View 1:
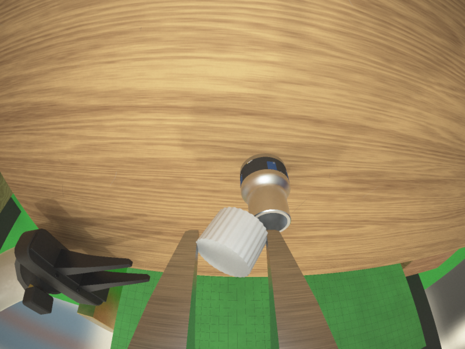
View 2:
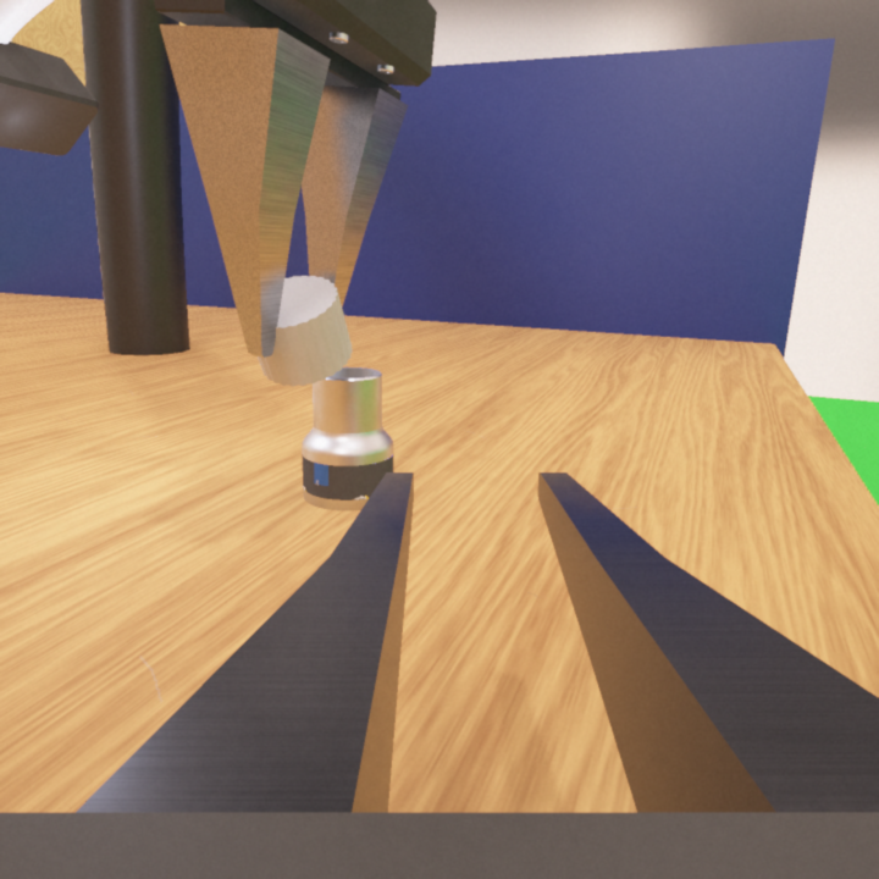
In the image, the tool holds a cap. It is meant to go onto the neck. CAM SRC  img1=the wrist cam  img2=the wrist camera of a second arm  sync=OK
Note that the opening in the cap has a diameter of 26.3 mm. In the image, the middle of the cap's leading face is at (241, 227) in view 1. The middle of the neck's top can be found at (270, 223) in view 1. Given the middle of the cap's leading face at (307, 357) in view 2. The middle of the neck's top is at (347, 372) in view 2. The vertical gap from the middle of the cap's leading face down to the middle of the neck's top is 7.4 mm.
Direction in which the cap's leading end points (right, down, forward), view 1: [0.47, -0.58, 0.67]

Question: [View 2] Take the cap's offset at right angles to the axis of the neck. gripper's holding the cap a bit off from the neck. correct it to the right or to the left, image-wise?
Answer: to the right

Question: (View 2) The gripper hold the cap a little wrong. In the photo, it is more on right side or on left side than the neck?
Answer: Left side

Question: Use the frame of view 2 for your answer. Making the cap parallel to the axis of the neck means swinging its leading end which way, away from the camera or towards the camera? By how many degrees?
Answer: Towards, 26°
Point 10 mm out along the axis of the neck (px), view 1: (272, 237)
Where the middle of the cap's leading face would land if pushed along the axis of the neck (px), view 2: (307, 379)

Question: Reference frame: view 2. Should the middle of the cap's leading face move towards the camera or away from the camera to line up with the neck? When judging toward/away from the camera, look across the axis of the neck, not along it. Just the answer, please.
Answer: Away

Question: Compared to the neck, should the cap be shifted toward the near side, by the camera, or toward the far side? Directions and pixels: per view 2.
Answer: Toward the far side, 12.5 mm.
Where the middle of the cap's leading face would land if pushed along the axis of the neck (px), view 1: (241, 217)

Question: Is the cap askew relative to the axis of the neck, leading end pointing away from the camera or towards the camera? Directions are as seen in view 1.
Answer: Away
